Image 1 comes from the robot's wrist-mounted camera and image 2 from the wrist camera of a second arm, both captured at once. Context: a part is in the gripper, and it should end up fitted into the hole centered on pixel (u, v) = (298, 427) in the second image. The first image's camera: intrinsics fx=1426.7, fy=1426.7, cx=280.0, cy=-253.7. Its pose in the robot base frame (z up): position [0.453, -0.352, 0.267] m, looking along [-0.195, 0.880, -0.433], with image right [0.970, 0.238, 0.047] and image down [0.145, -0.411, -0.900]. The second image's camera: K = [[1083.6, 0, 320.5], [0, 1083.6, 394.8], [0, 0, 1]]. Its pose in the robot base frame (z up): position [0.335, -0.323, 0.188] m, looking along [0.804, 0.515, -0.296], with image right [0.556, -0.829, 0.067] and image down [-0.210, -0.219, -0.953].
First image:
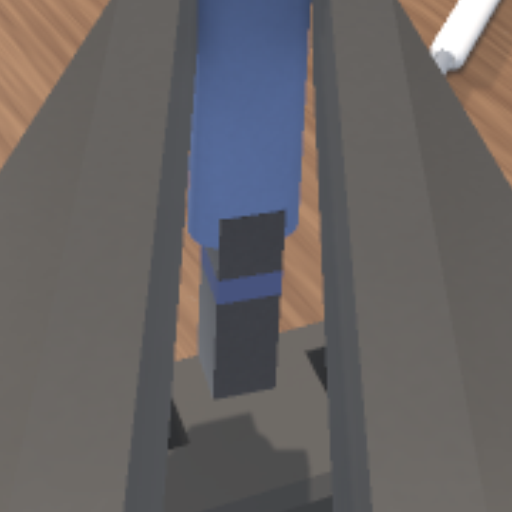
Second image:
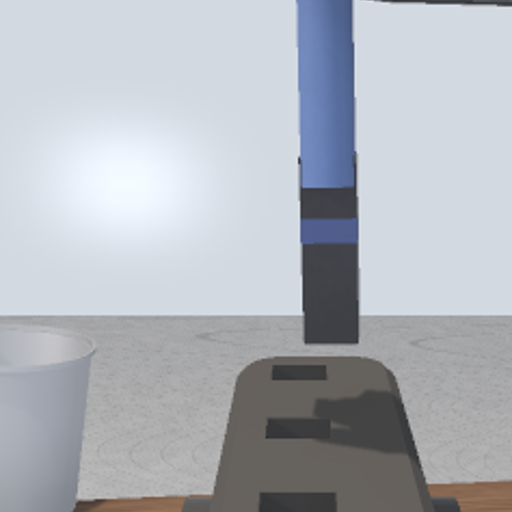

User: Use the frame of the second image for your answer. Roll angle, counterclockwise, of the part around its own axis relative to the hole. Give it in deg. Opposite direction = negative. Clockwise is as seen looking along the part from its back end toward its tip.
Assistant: -4
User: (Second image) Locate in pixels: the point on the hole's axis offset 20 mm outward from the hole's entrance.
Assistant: (297, 235)
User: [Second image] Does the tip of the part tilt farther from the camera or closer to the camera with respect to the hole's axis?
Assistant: closer
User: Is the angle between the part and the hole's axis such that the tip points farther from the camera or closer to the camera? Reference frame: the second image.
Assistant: closer
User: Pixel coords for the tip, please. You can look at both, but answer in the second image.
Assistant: (332, 338)
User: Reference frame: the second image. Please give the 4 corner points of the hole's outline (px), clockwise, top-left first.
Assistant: (268, 417), (330, 417), (331, 437), (266, 438)
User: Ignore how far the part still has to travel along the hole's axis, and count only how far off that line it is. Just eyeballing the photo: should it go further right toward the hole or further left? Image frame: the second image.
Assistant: It should go further left.
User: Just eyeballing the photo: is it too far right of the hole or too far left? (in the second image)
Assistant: It's too far right.
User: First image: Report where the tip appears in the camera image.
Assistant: (235, 371)
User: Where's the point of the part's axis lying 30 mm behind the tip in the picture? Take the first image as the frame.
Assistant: (249, 91)
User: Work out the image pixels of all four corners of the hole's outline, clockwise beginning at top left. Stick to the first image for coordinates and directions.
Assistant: (102, 408), (169, 389), (190, 443), (120, 463)
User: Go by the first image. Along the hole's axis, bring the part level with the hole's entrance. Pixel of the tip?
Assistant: (234, 433)
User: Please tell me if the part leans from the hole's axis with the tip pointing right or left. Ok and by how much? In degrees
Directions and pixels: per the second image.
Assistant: right, 1°
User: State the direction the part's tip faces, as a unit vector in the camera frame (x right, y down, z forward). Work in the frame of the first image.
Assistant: [-0.05, 0.94, 0.34]
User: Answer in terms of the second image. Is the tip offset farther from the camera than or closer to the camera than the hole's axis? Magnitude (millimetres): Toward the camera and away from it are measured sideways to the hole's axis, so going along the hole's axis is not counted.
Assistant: farther, 8 mm
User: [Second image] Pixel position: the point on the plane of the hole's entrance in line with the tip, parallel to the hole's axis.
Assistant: (332, 404)
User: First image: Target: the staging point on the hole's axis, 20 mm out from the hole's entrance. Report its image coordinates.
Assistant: (143, 256)
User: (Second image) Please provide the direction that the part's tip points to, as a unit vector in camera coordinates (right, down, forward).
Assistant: [0.02, 0.96, 0.26]
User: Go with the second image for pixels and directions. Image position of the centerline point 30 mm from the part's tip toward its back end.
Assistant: (326, 49)
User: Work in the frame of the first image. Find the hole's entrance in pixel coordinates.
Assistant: (145, 425)
